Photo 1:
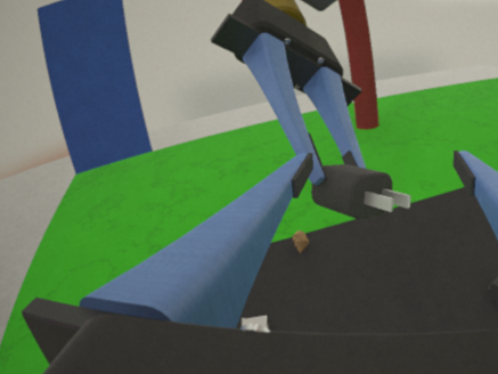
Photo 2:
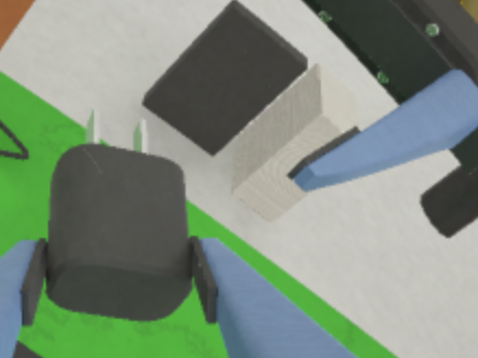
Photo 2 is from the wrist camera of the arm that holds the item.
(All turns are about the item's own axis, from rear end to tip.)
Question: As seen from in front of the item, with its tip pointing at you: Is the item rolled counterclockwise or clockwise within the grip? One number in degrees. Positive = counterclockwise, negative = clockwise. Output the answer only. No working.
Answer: +19
